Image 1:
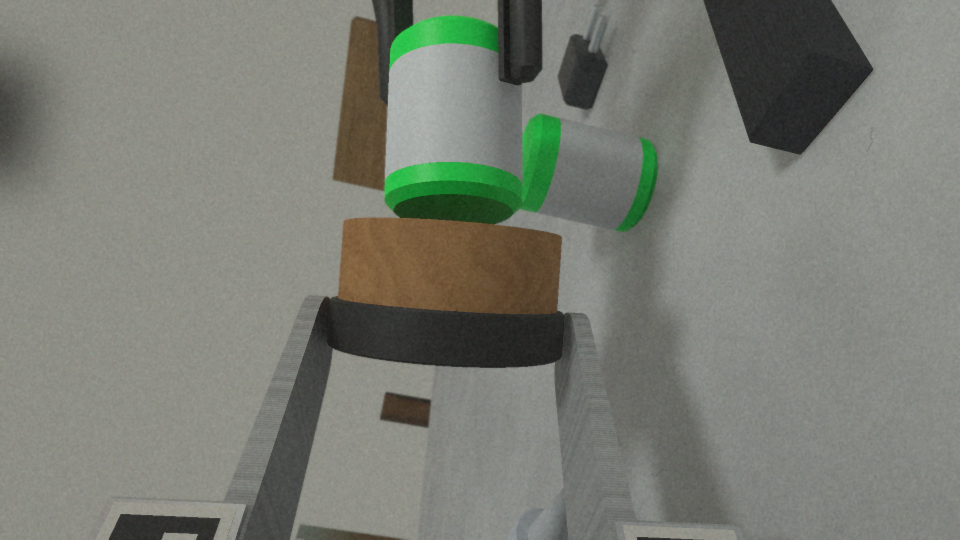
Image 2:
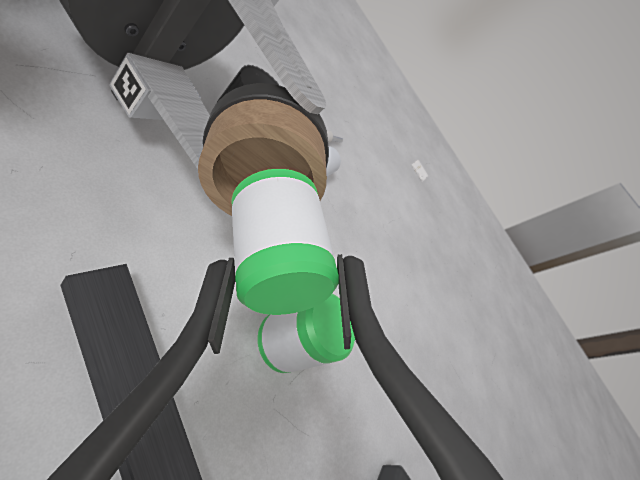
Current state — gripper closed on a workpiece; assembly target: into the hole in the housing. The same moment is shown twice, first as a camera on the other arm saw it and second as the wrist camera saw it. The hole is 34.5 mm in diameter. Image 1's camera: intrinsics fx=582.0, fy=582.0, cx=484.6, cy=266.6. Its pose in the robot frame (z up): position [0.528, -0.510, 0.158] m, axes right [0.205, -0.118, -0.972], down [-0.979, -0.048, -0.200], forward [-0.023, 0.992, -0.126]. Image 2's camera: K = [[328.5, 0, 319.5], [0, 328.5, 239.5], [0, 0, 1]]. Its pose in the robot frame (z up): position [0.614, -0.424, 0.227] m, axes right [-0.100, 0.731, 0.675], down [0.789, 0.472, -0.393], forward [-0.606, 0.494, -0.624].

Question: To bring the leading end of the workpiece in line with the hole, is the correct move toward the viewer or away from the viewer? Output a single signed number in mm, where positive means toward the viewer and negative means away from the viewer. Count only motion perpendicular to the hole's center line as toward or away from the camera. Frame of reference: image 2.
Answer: 2.7

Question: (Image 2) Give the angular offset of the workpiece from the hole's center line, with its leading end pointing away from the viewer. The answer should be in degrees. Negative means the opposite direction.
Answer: -4

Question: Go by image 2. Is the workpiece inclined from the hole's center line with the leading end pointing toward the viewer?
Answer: yes

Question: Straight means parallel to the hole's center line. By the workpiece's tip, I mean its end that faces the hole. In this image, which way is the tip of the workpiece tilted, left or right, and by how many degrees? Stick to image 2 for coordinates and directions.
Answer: Left, 10 degrees

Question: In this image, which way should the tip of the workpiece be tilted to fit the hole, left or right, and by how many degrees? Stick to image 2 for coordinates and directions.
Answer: Right, 10 degrees

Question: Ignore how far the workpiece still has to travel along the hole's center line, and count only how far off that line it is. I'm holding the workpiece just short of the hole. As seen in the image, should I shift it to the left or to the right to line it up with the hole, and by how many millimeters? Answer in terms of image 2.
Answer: To the left, 4.4 mm

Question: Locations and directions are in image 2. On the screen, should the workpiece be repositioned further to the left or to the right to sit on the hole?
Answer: It should be repositioned further to the left.
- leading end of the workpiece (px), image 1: (453, 212)
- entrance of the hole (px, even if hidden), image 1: (453, 230)
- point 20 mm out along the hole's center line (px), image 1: (460, 133)
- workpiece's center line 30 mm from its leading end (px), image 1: (455, 83)
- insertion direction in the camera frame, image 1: [-0.07, 1.00, -0.02]
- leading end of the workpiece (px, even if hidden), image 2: (275, 197)
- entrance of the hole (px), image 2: (263, 181)
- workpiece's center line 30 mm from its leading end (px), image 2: (286, 271)
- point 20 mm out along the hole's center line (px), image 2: (258, 223)
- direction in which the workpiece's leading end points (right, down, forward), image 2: [-0.19, -0.80, 0.57]
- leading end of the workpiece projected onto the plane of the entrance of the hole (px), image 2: (275, 189)
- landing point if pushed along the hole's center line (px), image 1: (452, 232)
